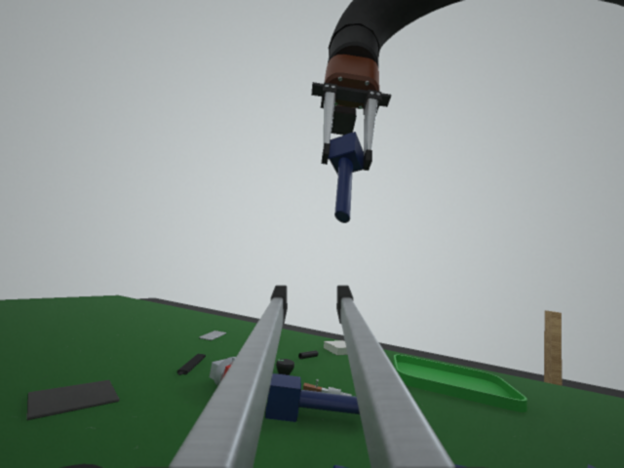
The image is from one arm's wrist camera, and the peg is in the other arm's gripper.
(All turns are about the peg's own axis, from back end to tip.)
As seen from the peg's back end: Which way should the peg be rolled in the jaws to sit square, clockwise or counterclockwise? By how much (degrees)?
counterclockwise, 32 degrees
